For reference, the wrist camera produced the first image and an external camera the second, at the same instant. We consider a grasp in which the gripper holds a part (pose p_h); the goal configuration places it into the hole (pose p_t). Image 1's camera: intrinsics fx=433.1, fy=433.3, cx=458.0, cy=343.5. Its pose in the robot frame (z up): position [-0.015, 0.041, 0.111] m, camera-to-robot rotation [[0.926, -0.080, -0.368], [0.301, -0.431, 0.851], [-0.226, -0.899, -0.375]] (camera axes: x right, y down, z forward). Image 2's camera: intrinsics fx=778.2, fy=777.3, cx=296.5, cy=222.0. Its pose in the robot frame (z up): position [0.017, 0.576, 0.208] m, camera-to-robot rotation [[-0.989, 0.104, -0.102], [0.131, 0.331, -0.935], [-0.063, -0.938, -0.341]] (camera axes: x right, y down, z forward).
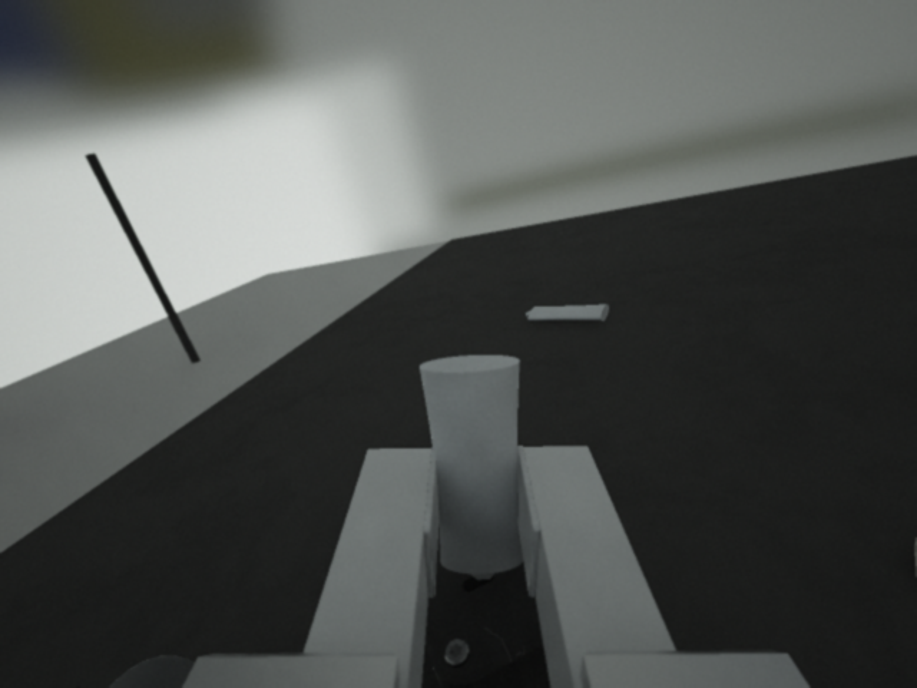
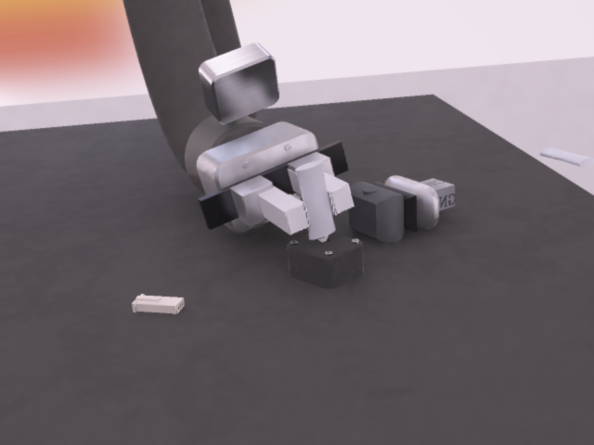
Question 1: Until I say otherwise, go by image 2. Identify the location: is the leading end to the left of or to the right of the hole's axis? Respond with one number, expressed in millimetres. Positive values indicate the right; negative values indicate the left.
-0.9

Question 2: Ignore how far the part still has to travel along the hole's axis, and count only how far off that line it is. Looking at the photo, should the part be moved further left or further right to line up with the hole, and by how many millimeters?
Further right, 0.9 mm

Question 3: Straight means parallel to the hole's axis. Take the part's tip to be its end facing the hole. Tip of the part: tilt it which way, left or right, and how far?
7° to the left

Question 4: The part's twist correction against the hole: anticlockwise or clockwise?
The twist correction is anticlockwise.

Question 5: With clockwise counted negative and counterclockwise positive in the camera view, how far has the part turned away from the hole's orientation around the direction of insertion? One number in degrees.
-20°

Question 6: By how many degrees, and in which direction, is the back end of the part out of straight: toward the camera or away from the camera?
6°, toward the camera

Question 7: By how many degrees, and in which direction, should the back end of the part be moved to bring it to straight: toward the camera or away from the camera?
6°, away from the camera

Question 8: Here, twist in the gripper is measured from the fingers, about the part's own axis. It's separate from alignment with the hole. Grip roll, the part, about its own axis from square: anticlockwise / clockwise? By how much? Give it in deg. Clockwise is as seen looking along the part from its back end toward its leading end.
0 degrees
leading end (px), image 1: (483, 576)
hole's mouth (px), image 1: (478, 580)
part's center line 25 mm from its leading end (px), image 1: (477, 489)
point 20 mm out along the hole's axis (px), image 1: (459, 516)
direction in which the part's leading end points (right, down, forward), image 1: [0.07, 0.94, 0.34]
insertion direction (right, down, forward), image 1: [0.23, 0.90, 0.37]
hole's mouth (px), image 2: (325, 241)
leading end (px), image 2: (323, 241)
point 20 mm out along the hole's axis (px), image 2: (323, 212)
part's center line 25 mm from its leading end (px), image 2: (317, 207)
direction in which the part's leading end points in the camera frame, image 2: [0.18, 0.88, 0.44]
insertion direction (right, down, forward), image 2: [0.06, 0.94, 0.34]
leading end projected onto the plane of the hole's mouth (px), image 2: (323, 241)
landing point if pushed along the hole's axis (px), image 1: (483, 577)
